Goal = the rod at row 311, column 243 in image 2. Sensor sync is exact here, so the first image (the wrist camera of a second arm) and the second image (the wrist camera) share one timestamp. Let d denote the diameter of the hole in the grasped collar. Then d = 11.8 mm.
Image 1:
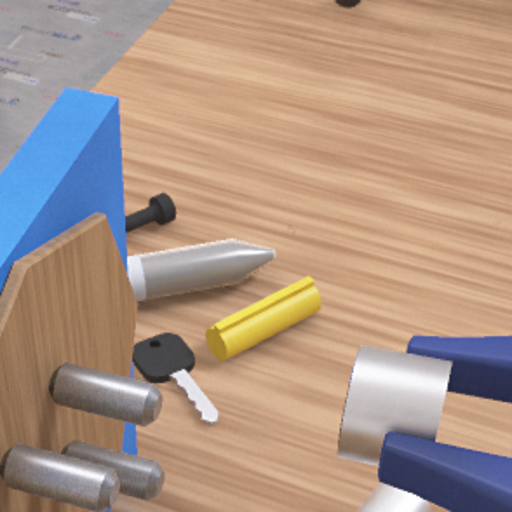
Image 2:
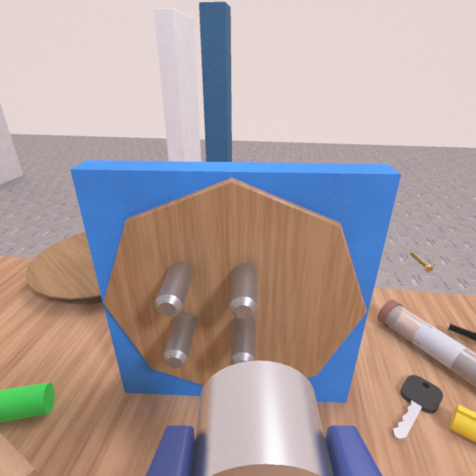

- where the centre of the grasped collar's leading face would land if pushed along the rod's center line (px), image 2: (257, 284)
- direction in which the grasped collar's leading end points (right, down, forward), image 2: [0.00, -0.46, 0.89]
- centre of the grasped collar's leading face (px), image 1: (349, 401)
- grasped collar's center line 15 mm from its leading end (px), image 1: (418, 414)
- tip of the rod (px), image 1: (158, 407)
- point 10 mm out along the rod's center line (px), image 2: (242, 332)
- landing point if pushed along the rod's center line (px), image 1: (163, 356)
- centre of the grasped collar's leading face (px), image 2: (257, 400)
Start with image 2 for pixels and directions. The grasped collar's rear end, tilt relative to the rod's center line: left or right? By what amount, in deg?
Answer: right, 3°
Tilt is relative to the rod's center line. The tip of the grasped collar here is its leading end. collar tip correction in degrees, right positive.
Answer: 3
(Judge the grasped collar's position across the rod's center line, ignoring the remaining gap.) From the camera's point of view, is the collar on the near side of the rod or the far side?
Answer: The near side.
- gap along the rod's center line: 43.0 mm
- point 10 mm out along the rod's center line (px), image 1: (198, 417)
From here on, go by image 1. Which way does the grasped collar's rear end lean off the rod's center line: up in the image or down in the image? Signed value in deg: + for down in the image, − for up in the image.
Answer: -2
